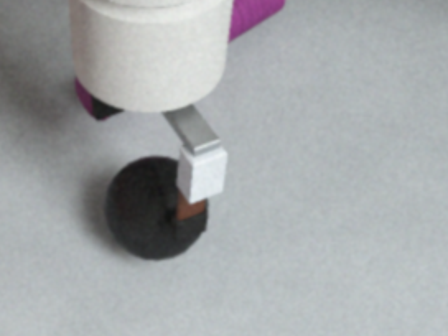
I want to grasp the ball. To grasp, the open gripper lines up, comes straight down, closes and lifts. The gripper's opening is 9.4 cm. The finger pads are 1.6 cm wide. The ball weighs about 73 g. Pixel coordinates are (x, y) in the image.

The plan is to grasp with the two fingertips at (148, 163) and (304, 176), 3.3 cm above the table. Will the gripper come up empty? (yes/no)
yes
